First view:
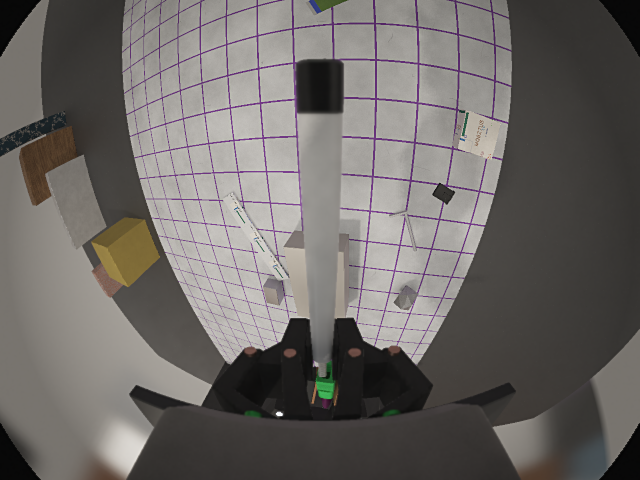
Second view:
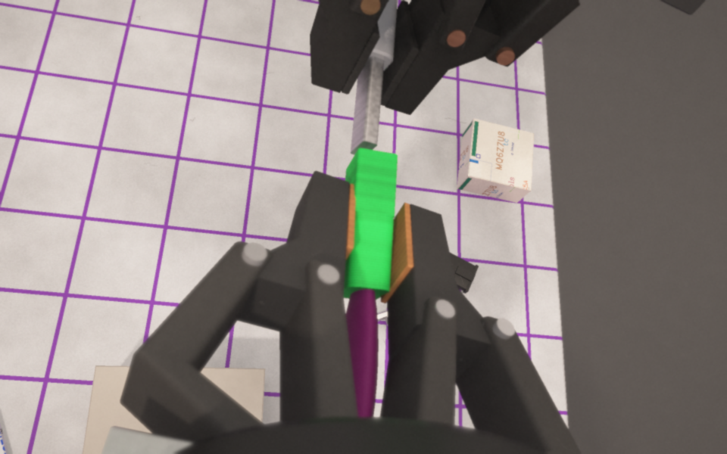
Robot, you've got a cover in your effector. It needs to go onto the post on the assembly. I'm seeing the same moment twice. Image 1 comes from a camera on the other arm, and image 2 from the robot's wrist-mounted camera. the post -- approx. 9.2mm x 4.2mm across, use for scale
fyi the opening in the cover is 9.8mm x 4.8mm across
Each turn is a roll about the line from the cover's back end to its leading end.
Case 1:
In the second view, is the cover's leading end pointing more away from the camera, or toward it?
Away

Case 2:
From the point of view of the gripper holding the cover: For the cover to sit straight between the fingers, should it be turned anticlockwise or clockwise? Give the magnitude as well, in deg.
6° clockwise
